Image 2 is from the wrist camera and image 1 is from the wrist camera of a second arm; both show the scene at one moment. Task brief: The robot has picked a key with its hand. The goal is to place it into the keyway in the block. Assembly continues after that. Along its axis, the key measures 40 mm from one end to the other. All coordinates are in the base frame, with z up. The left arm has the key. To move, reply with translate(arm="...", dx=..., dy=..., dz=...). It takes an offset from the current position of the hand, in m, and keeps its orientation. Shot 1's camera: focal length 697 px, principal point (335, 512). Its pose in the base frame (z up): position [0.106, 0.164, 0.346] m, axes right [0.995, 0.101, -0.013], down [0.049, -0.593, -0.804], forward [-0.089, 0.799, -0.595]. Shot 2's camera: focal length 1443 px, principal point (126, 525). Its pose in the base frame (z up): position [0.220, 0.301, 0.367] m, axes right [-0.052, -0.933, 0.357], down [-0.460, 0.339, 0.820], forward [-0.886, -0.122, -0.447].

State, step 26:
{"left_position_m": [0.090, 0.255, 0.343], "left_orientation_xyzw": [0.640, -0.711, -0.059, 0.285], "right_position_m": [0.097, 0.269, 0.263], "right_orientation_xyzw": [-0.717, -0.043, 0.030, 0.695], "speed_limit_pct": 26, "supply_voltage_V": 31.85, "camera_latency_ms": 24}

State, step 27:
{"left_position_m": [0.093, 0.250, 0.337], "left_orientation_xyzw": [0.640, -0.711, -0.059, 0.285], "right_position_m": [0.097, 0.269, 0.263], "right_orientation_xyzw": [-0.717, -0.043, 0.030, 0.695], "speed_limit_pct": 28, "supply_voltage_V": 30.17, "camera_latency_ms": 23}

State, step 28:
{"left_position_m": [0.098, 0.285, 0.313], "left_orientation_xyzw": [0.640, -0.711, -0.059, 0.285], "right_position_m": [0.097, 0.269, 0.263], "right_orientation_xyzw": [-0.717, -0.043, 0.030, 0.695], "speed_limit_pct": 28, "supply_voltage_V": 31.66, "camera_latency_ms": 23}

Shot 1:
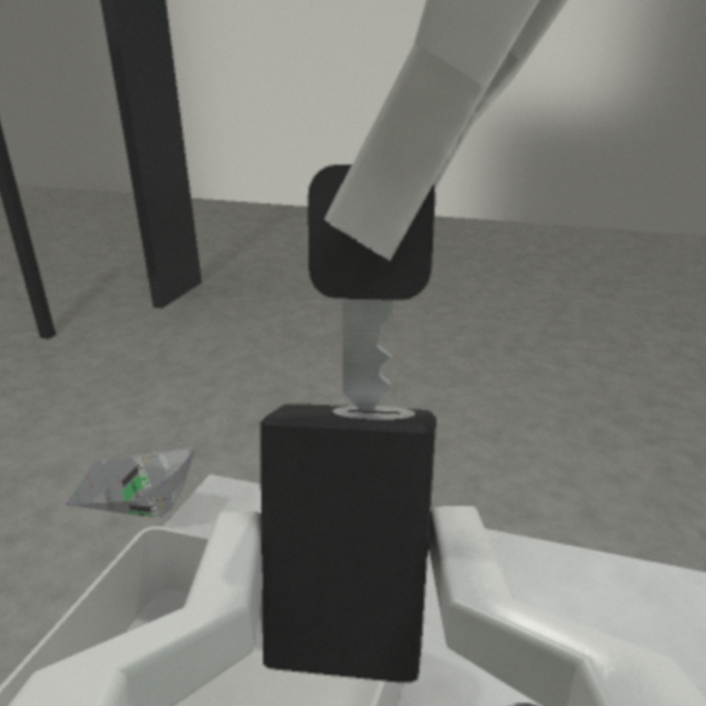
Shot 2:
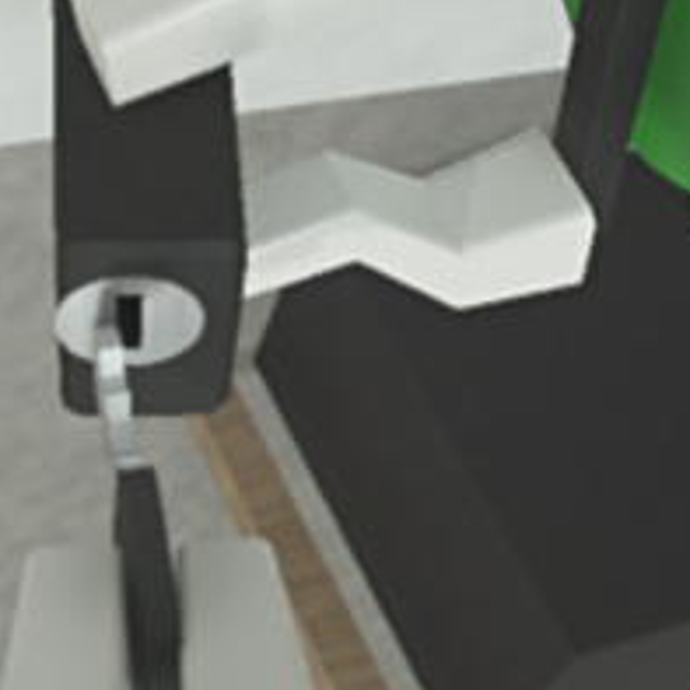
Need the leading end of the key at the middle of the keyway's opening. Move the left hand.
translate(arm="left", dx=0.001, dy=-0.003, dz=0.001)
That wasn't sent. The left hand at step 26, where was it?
[0.090, 0.255, 0.343]
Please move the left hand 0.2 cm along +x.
translate(arm="left", dx=0.002, dy=0.000, dz=0.000)
